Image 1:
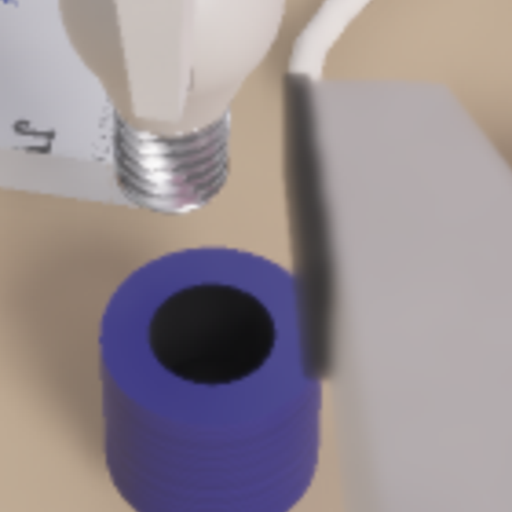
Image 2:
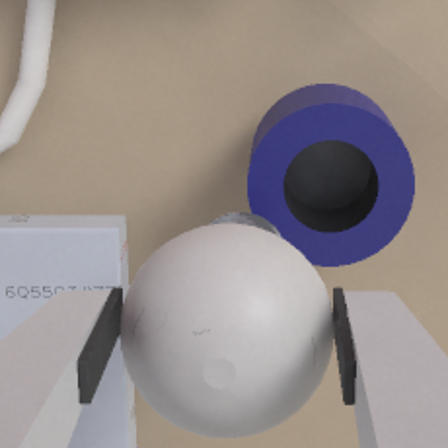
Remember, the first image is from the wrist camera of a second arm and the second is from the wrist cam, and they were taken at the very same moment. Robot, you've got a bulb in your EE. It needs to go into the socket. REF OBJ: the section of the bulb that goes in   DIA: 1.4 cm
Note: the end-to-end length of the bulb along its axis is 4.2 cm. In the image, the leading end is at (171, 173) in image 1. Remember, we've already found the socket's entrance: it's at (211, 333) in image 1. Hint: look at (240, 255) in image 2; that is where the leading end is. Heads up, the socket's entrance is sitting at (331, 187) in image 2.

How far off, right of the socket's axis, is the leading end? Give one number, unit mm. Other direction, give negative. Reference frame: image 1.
-4.6
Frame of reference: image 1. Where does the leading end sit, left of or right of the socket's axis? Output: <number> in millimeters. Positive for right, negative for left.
-4.6
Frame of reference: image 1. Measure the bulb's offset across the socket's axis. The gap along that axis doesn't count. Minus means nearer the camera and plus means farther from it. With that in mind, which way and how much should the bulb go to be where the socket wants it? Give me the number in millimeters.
-15.0 mm
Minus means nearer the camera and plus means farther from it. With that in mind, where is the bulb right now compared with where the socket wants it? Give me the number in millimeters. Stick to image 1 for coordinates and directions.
+15.0 mm
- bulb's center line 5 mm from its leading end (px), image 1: (171, 144)
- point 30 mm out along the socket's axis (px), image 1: (211, 161)
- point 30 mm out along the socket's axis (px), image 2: (343, 243)
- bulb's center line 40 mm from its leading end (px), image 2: (221, 365)
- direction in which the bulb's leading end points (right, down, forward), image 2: [0.01, -0.28, 0.96]
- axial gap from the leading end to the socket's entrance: 11.4 mm
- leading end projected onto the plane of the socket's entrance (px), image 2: (243, 233)
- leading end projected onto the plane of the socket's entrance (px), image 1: (172, 235)
